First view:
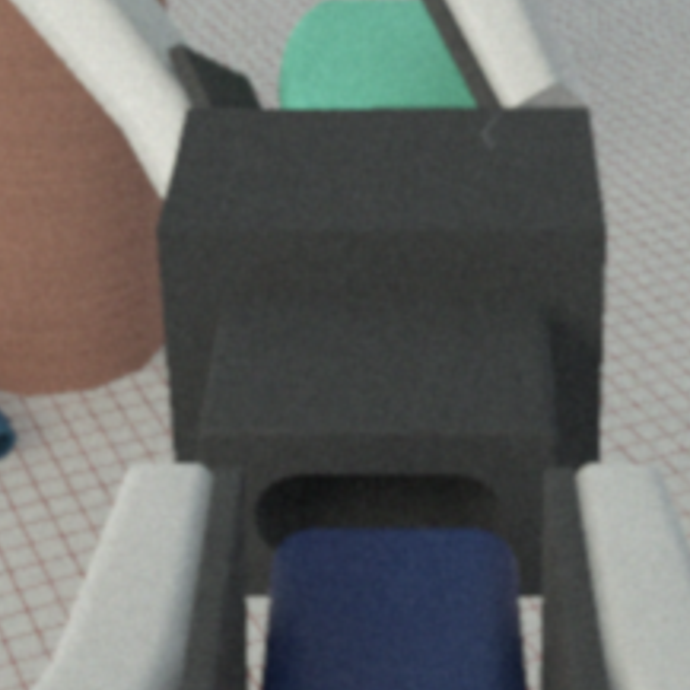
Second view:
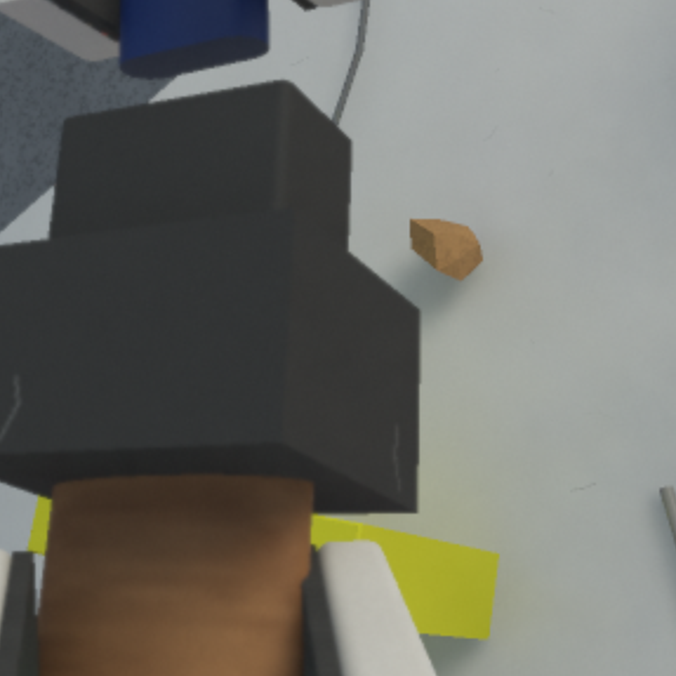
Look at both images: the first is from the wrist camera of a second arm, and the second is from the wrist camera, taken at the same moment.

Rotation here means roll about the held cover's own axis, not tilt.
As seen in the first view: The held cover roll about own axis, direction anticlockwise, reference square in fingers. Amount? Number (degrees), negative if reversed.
-30

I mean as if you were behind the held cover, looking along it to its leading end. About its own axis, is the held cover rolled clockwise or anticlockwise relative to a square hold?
Anticlockwise

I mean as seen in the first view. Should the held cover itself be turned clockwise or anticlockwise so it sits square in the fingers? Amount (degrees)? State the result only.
30° anticlockwise

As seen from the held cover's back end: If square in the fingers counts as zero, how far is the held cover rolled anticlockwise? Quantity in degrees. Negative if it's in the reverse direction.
+30
